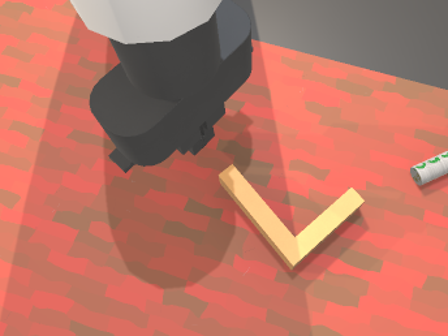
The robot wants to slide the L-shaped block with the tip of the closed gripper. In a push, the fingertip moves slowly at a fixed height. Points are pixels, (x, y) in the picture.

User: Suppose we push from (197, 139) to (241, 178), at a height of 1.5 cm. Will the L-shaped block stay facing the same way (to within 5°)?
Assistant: Yes.
